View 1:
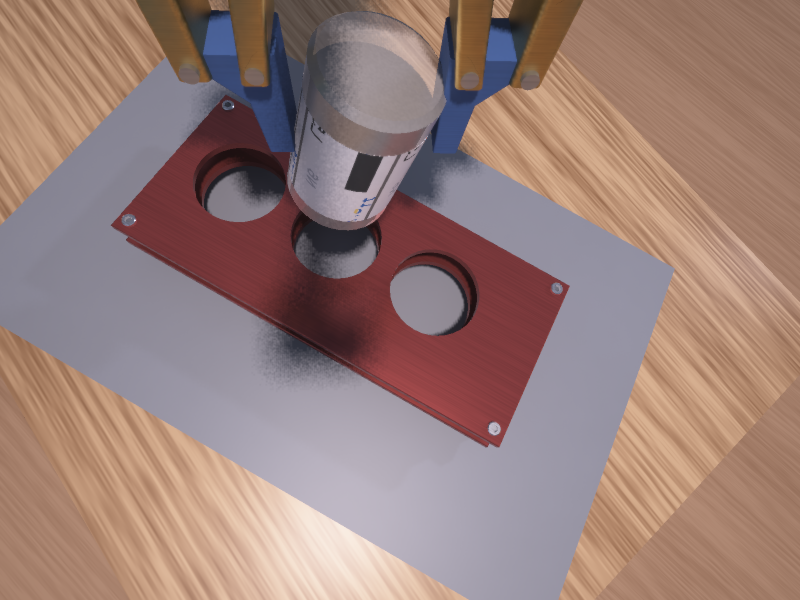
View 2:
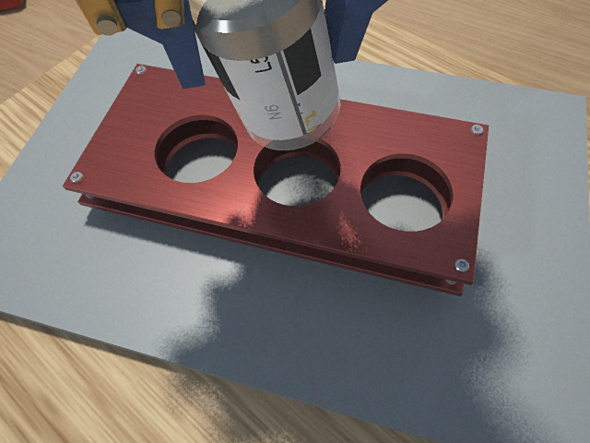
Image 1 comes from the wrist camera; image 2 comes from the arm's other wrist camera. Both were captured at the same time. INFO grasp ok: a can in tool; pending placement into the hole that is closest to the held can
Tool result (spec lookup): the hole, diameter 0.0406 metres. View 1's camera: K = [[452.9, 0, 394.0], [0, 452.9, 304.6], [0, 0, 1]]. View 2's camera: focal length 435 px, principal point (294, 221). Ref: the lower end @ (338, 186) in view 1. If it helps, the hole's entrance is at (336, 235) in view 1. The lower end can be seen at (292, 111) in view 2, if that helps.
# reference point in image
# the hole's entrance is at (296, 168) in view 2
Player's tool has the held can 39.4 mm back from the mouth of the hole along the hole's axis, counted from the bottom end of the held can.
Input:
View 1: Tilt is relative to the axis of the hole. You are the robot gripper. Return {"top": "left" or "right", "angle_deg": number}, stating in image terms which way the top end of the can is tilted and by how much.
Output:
{"top": "right", "angle_deg": 10}
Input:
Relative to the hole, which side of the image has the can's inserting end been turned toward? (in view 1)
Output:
Left
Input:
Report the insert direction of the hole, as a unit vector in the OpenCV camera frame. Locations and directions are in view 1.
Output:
[-0.13, 0.29, 0.95]
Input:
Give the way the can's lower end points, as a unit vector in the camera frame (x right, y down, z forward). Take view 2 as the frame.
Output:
[0.21, 0.41, 0.89]
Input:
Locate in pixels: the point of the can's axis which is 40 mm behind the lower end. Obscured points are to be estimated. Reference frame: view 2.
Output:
(263, 28)
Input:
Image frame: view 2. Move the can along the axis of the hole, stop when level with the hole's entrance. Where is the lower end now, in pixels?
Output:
(296, 170)
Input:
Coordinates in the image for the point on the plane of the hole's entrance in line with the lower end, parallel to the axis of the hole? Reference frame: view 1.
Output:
(337, 233)
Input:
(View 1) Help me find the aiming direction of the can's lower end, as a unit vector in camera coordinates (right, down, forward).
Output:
[-0.30, 0.29, 0.91]
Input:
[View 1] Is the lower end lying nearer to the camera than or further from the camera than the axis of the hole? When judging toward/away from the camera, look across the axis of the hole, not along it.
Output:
further
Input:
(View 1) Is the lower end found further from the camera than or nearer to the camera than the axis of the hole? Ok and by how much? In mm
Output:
further, 1.3 mm
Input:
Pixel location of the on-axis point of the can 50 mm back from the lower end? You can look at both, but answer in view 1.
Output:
(374, 87)
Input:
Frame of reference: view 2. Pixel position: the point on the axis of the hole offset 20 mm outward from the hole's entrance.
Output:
(294, 141)
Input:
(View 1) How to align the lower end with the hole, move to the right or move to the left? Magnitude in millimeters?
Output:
left, 0.4 mm
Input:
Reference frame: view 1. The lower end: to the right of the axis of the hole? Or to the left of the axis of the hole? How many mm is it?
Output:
right, 0.4 mm
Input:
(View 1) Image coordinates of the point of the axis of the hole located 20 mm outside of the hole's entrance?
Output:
(337, 214)
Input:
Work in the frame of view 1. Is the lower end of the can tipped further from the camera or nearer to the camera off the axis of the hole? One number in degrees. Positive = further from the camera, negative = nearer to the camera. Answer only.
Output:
-1
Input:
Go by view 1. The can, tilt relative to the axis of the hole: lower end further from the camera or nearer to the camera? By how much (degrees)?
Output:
nearer, 1°
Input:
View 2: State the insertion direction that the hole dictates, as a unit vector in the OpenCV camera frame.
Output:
[0.05, 0.46, 0.88]
